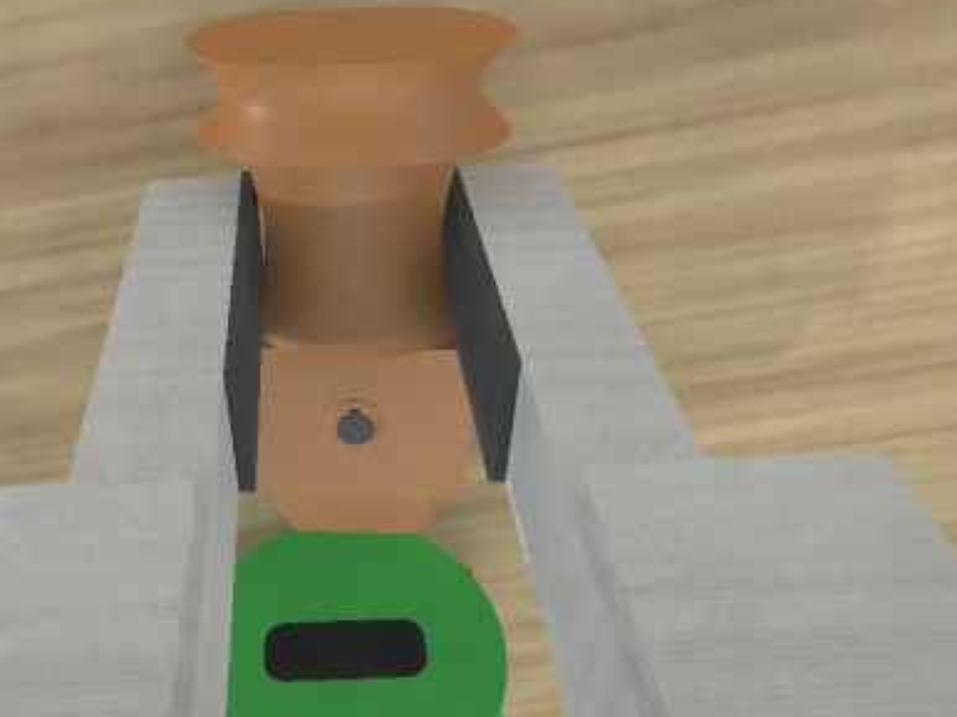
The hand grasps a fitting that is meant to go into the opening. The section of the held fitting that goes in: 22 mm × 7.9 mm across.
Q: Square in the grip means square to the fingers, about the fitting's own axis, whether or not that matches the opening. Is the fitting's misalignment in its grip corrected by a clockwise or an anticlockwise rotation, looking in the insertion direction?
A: Anticlockwise
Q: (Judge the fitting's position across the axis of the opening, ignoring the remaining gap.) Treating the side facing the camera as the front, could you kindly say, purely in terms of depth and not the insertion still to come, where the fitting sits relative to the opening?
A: Behind it
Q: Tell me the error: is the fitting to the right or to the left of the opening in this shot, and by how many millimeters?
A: To the right, 2.4 millimeters
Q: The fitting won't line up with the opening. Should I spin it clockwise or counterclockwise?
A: Spin it 4.9° counterclockwise.
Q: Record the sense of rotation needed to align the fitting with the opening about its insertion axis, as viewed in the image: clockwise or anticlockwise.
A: anticlockwise
